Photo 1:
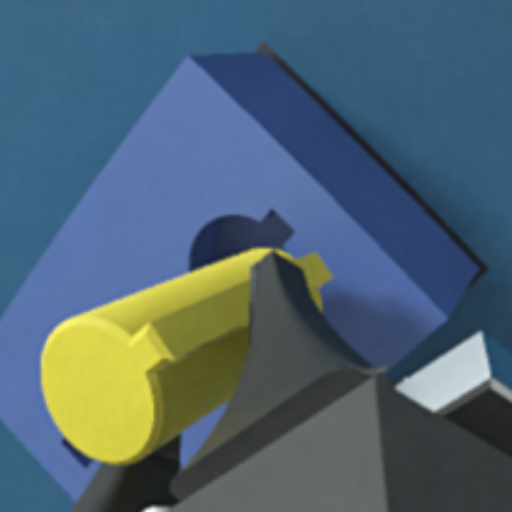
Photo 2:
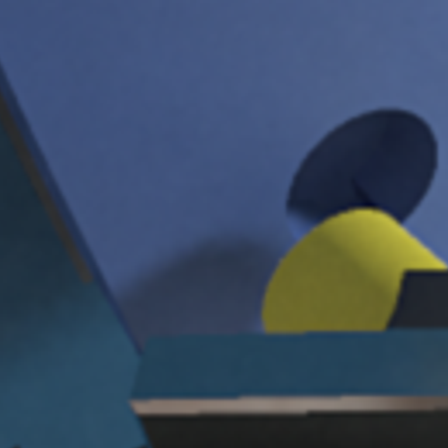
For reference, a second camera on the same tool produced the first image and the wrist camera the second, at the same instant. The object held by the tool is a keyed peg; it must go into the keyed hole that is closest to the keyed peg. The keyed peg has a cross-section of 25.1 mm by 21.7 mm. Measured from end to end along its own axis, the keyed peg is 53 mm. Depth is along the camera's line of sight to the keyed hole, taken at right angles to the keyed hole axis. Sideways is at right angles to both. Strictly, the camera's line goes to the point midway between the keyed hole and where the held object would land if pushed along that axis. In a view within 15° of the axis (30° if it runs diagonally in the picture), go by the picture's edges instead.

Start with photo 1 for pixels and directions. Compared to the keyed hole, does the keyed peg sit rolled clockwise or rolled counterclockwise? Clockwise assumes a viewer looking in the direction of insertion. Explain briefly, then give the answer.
Across its tip, its midline runs from (243, 261) to (301, 347)
Matched to the keyed hole, that would run from (238, 265) to (306, 343)
So it's rolled about 8° clockwise
=> Clockwise
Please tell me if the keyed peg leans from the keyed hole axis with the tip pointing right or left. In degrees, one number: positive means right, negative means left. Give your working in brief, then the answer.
Tip at (272, 304)
50 mm back along its center line: (107, 388)
If it were straight, that would be at (133, 411)
The difference has a component of 25.5 px left
At about 6.15 px/mm, that's 25.5 / 6.15 = 4.1 mm
Its back end leans asin(4.1 / 50) = 5° that way, so its tip points right
=> 5
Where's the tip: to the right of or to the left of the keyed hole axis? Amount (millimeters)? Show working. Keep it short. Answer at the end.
Tip at (272, 304), keyed hole at (238, 269)
Gap along the axis ≈ 8.1 mm
Pushed straight in, it lands at (287, 292)
Its miss has a component of 49.6 px right
Scale that way ≈ 4.65 px/mm
Offset = 49.6 / 4.65 = 10.7 mm
=> 10.7 mm right
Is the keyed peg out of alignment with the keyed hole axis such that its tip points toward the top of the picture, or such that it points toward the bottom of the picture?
Down
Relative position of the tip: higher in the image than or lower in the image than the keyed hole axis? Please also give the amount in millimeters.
3.6 mm lower
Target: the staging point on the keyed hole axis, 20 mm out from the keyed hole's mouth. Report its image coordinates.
(191, 298)
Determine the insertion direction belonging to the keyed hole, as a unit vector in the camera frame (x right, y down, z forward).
[0.36, -0.36, 0.86]
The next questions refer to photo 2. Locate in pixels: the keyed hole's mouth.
(364, 183)
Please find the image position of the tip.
(331, 281)
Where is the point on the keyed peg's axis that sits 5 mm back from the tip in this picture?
(354, 302)
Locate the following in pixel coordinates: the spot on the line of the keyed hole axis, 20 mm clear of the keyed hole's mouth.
(447, 275)
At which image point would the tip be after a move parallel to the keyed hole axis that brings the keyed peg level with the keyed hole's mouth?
(302, 244)
